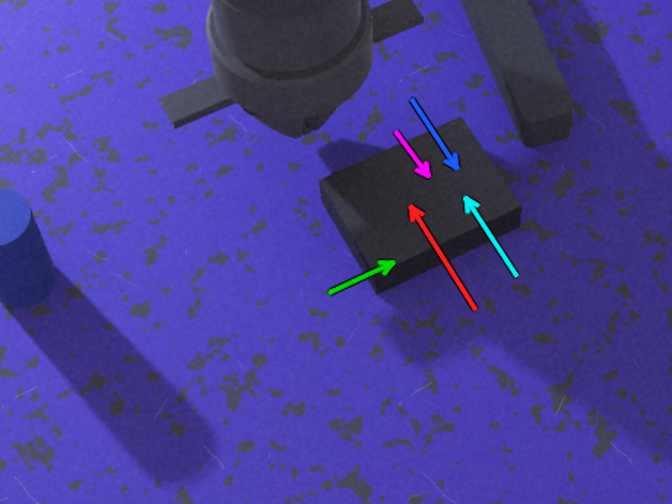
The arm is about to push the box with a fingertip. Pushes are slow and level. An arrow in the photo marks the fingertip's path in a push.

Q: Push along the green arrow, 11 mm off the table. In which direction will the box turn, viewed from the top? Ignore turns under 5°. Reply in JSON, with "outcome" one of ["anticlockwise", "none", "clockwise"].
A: {"outcome": "anticlockwise"}
